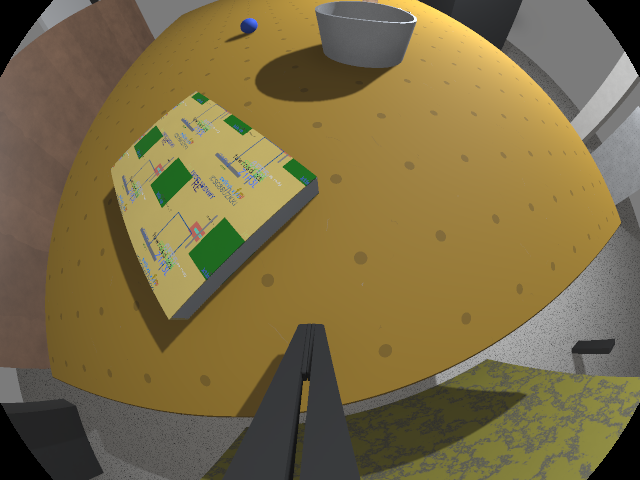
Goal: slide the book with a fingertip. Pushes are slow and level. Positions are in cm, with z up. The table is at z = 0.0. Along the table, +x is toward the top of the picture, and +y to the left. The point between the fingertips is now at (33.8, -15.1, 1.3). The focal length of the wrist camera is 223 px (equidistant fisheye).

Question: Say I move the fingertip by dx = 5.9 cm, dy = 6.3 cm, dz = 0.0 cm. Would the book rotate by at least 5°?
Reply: No
